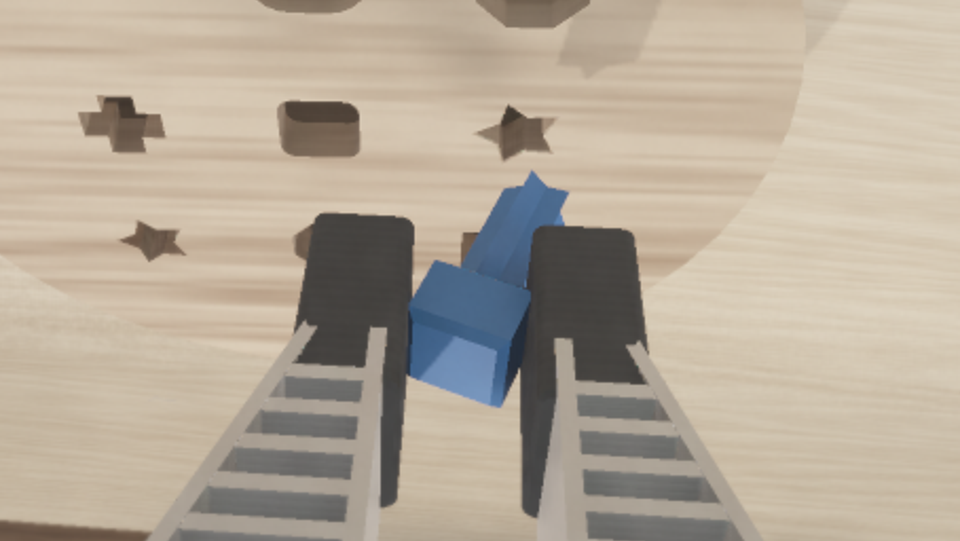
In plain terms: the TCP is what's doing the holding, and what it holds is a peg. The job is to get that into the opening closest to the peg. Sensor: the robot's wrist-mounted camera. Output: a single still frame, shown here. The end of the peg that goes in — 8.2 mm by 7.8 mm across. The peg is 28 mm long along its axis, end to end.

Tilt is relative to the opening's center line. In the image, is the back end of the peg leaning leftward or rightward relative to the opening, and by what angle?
Leftward, 20°
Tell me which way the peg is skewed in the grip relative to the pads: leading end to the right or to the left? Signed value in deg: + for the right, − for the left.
20
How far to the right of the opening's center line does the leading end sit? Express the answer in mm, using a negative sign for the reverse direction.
2.3
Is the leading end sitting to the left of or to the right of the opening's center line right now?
Right
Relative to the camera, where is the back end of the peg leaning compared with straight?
Toward the camera
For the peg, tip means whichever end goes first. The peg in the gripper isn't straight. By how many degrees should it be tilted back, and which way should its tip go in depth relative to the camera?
10°, tip toward the camera
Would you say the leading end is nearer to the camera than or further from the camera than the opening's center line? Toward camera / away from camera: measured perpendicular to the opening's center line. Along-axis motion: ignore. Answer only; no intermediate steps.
Nearer
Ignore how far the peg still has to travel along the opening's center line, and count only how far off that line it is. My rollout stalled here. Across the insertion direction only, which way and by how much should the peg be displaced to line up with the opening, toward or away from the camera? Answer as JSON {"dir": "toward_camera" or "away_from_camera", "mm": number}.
{"dir": "away_from_camera", "mm": 1.1}
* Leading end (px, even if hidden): (540, 196)
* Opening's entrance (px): (518, 134)
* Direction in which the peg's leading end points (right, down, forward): [0.40, -0.65, 0.64]
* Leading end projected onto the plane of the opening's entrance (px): (537, 127)
